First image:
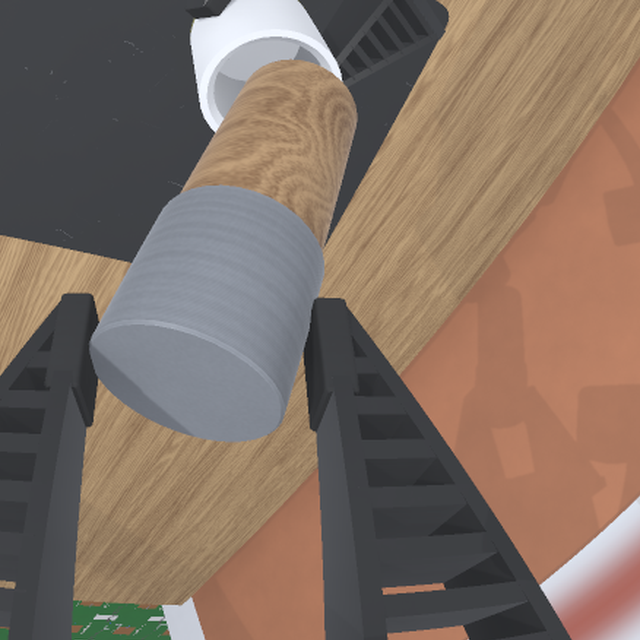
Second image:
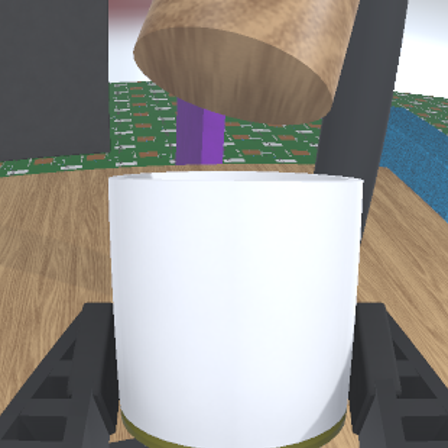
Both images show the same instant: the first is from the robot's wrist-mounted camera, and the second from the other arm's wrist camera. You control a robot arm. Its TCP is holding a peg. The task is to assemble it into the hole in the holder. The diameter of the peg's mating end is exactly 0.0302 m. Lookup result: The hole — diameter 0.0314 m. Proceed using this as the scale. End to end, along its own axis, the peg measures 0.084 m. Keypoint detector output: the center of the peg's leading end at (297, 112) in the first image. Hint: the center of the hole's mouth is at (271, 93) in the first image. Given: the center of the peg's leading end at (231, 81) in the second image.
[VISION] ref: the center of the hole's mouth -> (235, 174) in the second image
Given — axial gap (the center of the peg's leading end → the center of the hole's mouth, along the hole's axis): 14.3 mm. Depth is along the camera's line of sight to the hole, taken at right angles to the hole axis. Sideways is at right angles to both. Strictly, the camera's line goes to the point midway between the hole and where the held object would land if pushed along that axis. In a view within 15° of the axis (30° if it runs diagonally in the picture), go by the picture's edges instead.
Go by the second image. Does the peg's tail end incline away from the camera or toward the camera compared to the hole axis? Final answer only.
away
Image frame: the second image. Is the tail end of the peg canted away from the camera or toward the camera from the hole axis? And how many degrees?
18 degrees away
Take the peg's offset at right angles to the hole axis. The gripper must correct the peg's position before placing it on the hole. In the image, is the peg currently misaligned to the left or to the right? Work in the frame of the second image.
To the left
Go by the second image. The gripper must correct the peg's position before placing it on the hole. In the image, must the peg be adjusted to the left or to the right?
To the right
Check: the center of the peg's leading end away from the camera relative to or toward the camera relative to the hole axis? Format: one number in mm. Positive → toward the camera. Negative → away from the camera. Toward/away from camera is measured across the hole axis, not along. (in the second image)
5
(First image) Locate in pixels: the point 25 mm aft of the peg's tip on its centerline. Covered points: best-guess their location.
(274, 167)
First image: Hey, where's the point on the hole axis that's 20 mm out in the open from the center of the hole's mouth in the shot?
(285, 133)
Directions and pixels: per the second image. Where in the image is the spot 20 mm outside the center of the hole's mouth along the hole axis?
(236, 50)
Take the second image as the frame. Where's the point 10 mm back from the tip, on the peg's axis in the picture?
(249, 26)
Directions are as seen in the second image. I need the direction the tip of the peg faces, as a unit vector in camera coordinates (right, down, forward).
[-0.27, 0.96, 0.06]
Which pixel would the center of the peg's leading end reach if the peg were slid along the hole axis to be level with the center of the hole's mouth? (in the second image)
(230, 176)
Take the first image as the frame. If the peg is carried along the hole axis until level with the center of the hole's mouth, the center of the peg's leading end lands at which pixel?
(287, 85)
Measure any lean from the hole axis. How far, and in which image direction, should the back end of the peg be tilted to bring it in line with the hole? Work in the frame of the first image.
22° to the right
